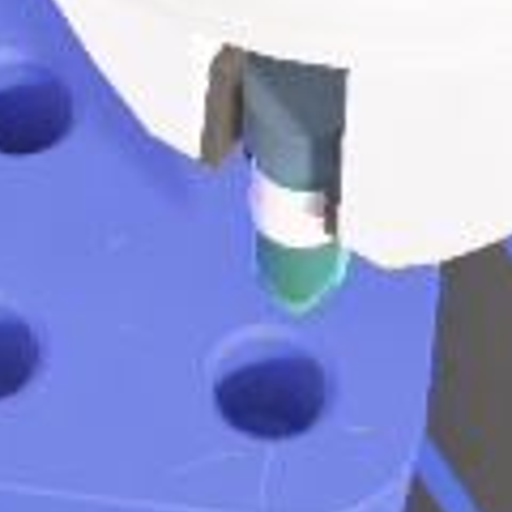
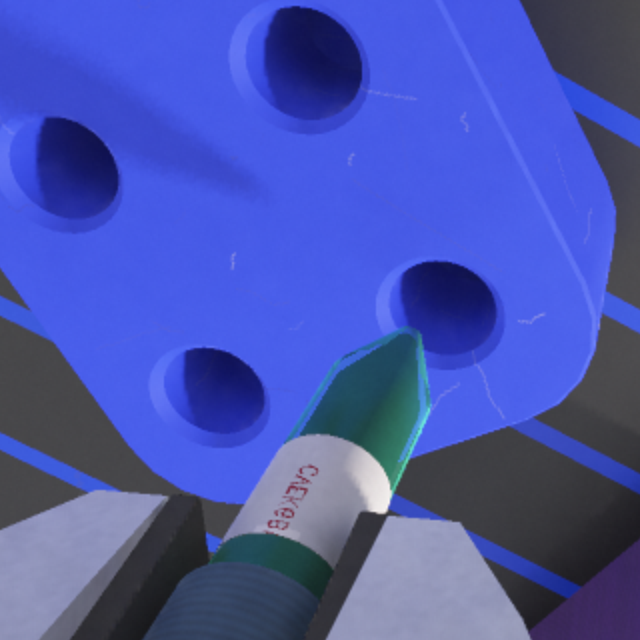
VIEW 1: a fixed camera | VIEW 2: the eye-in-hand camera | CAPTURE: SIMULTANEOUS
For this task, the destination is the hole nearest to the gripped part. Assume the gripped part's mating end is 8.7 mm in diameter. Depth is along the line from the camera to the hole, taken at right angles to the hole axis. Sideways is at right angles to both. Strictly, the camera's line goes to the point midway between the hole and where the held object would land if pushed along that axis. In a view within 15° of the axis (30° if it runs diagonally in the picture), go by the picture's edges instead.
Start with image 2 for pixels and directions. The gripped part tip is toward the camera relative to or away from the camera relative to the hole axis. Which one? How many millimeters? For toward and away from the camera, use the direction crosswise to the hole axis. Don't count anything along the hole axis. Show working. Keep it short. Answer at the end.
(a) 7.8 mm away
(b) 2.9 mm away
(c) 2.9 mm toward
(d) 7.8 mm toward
Image 2: tip at (409, 336), hole at (440, 314)
Image 1: tip at (295, 304), hole at (270, 382)
Let g be the gap along the axis, d the offset away from image 2's camera, and s the offset to the right in image 2
s ≈ -1.7 mm
In image 2 it looks 2.7 mm out along the axis: 0.57 g + 0.82 d + 0.01 s = 2.7
In image 1 it looks 7.3 mm out along the axis: 0.5 g - 0.59 d - 0.63 s = 7.3
Solving: g = 9.0 mm, d = -2.9 mm
Answer: c
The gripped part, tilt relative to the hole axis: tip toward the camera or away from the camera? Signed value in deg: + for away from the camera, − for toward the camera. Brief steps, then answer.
Tip at (409, 336)
20 mm back along its center line: (316, 510)
If it were straight, that would be at (328, 500)
The difference has a component of 13.8 px away from the camera
At about 11.18 px/mm, that's 13.8 / 11.18 = 1.2 mm
Its back end leans asin(1.2 / 20) = 3° that way, so its tip points toward the camera
Answer: -3
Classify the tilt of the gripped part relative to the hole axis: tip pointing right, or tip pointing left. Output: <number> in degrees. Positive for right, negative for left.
1
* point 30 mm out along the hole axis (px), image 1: (300, 208)
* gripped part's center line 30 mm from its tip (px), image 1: (305, 123)
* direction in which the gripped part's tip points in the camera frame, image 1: [0.03, 0.38, 0.92]
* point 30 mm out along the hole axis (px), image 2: (332, 550)
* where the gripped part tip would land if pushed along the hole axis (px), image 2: (435, 283)
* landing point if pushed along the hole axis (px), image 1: (286, 354)
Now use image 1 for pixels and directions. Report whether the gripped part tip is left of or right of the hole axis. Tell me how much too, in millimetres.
right, 1.0 mm
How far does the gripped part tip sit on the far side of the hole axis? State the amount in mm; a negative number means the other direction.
3.3
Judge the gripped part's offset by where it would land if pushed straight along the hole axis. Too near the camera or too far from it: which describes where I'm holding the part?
Too far from it.
